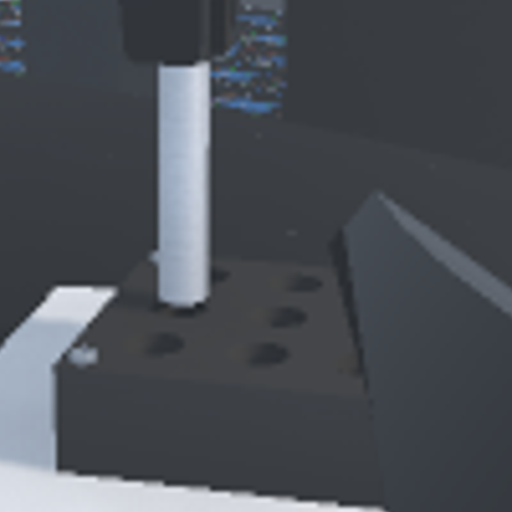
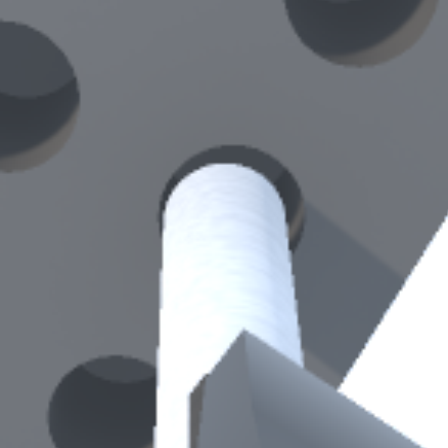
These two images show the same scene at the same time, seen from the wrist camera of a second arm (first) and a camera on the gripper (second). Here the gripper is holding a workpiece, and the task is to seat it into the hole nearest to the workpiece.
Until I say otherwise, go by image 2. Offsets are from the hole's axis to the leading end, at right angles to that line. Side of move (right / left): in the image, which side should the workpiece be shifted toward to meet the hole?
Right

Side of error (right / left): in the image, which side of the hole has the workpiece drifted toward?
Left
